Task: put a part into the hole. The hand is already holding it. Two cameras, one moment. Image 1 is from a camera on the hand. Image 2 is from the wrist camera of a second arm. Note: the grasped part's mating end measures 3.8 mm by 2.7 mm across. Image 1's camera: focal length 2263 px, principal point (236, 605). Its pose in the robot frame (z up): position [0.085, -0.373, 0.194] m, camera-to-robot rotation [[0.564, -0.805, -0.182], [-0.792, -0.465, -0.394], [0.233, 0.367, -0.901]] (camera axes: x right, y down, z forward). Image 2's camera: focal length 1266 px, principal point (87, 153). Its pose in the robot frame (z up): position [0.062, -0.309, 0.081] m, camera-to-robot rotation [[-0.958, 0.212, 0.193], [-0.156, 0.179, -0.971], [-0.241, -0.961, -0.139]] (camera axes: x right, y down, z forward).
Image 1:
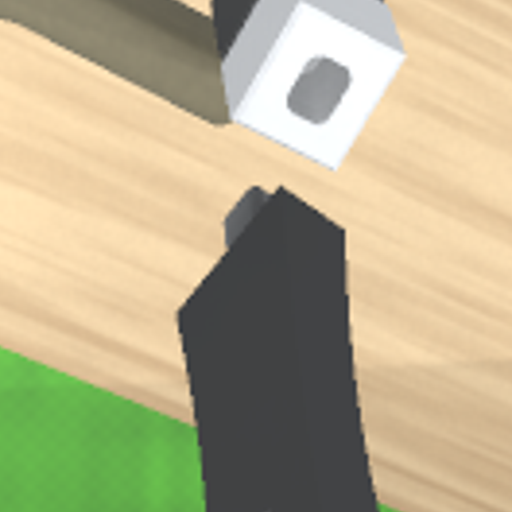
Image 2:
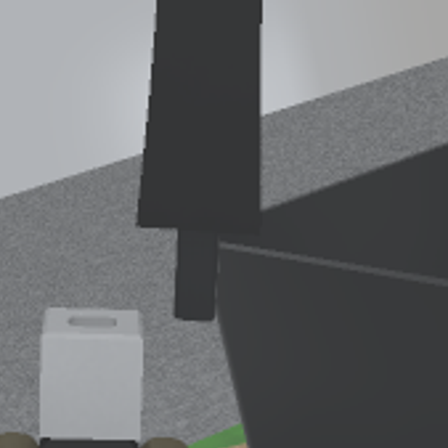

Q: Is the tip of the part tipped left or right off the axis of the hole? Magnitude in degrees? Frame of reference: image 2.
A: 0°
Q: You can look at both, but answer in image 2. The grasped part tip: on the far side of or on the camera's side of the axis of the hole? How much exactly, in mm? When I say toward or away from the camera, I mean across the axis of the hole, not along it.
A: far side, 1 mm
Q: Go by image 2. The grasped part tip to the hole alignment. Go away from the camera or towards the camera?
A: towards
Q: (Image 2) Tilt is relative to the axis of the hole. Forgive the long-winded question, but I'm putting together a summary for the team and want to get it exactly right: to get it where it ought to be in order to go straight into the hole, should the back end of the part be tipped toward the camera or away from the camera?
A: Away
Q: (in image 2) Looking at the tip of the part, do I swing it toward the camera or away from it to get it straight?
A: Toward
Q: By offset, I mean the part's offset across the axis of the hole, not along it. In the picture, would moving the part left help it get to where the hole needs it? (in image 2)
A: Yes
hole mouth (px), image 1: (318, 90)
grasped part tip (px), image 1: (252, 213)
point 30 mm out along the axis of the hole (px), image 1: (374, 301)
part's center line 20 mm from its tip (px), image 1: (269, 353)
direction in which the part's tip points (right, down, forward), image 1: [-0.05, -0.56, 0.83]
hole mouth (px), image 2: (93, 320)
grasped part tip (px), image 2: (194, 316)
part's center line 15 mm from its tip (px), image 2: (202, 158)
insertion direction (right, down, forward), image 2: [-0.03, 0.98, 0.19]
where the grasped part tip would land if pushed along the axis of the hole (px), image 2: (194, 323)
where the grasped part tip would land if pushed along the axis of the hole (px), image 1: (251, 209)
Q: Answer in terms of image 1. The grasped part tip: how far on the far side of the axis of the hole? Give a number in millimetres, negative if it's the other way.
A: +7
